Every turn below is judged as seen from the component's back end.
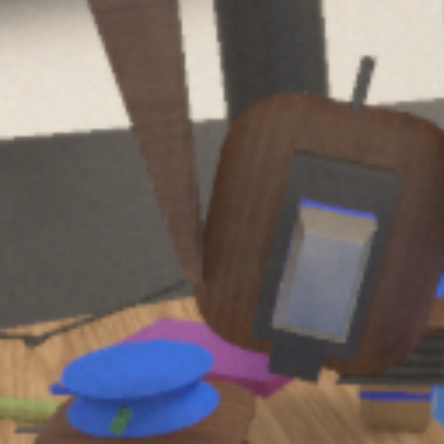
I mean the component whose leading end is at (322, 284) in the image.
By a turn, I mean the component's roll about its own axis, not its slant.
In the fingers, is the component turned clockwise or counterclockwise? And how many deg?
18.3° counterclockwise
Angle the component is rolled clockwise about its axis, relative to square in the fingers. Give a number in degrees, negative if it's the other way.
-18.3
